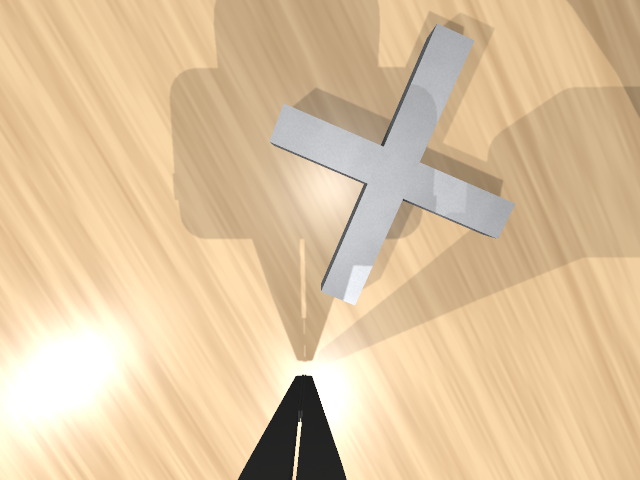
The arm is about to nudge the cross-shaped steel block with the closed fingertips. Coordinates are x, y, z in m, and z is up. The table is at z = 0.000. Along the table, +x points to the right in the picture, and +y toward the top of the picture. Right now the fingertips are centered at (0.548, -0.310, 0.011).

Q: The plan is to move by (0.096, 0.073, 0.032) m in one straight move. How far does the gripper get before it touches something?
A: All the way
